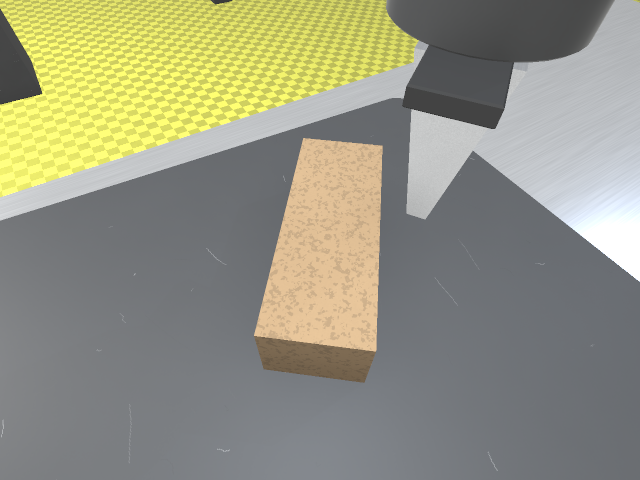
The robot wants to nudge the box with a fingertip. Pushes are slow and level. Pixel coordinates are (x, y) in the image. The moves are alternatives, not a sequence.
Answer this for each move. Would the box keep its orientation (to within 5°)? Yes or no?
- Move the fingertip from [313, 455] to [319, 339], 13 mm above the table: Yes
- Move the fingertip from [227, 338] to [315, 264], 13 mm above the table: No
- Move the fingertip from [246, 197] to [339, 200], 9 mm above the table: No
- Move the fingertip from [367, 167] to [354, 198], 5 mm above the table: Yes
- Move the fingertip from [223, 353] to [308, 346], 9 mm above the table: No
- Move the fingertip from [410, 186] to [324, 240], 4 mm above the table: No
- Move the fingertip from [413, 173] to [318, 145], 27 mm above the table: No
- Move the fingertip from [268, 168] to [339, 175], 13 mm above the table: No
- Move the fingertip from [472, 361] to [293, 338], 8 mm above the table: No
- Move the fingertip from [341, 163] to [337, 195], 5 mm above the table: Yes
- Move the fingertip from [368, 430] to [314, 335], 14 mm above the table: No
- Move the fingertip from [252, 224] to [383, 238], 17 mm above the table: No
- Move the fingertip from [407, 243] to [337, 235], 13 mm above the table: No
